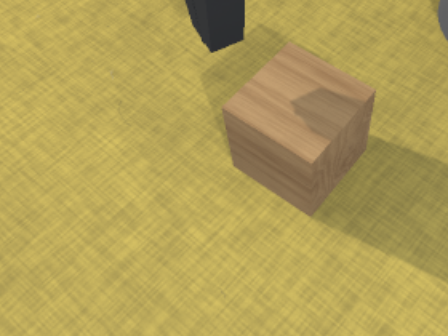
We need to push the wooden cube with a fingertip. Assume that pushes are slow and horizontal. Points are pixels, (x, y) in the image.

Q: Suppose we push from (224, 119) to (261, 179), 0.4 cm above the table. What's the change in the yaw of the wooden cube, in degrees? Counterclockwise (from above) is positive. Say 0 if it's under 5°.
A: 48
